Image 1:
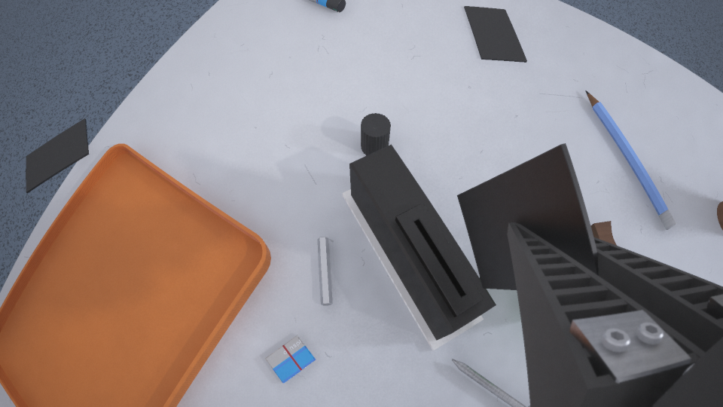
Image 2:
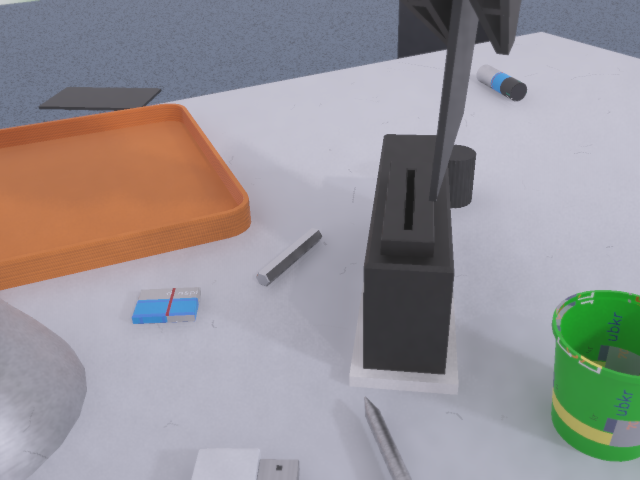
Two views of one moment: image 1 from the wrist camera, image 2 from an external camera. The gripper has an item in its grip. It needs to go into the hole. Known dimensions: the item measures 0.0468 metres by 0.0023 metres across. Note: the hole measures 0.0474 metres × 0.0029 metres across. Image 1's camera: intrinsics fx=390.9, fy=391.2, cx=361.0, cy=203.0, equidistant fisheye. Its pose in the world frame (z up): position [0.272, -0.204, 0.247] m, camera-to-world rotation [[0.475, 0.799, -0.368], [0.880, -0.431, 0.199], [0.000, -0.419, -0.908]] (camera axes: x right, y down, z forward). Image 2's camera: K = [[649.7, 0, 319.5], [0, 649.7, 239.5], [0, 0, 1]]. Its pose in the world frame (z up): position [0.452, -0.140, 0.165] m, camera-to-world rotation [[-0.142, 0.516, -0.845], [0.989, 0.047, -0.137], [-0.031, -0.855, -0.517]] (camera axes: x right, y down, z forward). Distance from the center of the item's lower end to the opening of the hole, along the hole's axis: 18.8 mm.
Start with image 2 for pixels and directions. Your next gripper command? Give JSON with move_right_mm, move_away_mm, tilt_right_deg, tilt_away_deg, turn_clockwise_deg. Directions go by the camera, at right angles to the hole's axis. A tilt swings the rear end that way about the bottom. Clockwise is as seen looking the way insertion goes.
{"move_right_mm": -12.0, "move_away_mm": 4.2, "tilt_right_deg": -2, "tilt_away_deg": 18, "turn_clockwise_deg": -12}

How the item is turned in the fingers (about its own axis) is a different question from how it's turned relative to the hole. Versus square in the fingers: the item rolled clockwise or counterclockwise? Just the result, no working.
counterclockwise
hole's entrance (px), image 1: (439, 256)
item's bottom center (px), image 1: (472, 241)
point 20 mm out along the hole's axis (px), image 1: (447, 244)
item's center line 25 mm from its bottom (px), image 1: (497, 236)
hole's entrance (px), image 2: (409, 196)
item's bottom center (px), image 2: (447, 154)
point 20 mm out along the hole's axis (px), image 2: (412, 145)
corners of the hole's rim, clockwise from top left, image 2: (407, 168), (415, 168), (412, 229), (403, 229)
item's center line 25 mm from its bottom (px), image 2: (455, 93)
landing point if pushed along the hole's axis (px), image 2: (443, 203)
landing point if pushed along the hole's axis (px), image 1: (462, 253)
